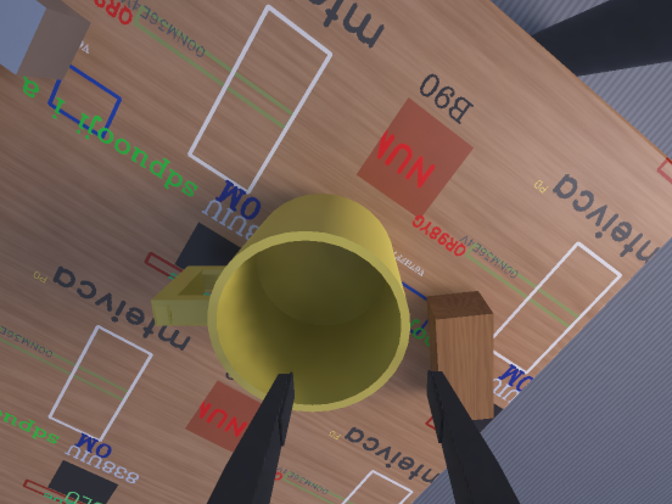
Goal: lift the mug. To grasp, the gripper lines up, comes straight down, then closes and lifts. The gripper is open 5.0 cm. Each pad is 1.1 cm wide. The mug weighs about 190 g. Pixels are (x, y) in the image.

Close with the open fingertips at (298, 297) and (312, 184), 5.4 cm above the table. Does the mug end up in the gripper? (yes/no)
yes
